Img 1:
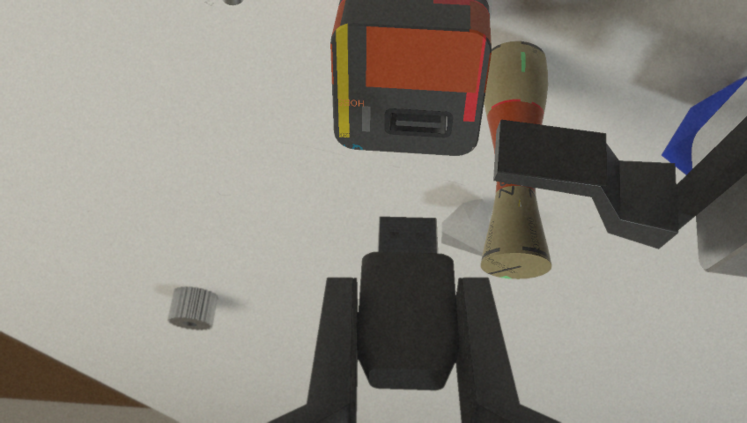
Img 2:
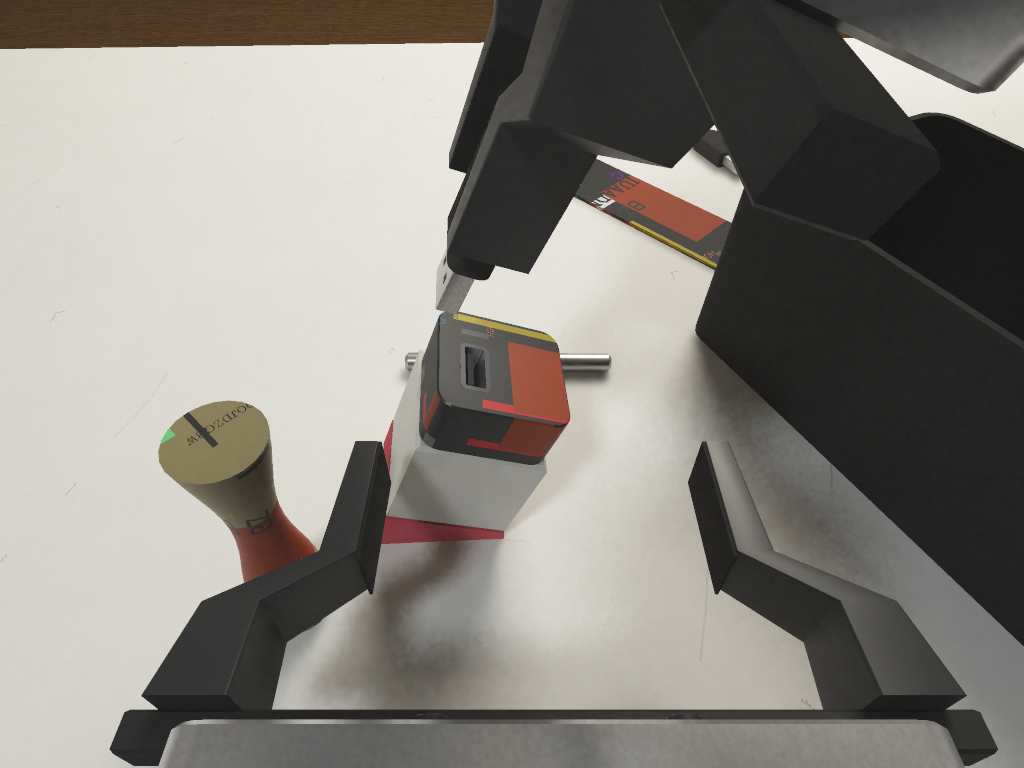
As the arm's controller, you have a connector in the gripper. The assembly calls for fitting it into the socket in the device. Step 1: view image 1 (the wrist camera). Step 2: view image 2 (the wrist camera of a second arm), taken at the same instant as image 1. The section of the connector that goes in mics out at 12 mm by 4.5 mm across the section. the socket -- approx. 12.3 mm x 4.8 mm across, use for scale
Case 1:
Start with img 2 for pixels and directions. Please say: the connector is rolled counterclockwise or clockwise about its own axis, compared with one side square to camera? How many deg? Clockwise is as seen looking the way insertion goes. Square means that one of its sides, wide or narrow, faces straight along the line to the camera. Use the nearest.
Counterclockwise, 16°
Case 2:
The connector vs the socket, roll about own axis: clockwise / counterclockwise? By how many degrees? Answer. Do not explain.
Counterclockwise, 1°
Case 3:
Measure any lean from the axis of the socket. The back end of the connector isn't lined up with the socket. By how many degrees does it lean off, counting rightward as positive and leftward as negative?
+3°
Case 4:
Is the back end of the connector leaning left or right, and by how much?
Right, 3°
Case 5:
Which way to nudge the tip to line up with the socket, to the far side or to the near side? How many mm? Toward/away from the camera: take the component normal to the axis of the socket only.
Far side, 3 mm
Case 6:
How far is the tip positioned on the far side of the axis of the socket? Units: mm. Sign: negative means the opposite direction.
-3
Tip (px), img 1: [407, 224]
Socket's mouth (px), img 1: [418, 123]
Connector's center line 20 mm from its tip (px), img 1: [407, 297]
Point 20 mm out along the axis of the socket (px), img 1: [414, 187]
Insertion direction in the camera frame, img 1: [0.08, -0.71, 0.70]
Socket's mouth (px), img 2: [475, 367]
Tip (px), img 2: [446, 292]
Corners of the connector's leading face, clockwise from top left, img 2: [436, 270], [456, 276], [456, 315], [435, 310]
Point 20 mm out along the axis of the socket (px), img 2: [505, 303]
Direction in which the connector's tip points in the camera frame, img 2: [-0.41, 0.60, 0.69]
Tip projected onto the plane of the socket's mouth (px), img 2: [423, 353]
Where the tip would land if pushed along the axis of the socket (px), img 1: [411, 165]
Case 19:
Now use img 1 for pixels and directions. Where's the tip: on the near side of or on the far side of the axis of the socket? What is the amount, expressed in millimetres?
Far side, 12 mm
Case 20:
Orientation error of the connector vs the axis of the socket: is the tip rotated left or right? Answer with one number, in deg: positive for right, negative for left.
-3
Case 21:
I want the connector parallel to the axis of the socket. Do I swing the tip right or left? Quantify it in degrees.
Right, 3°
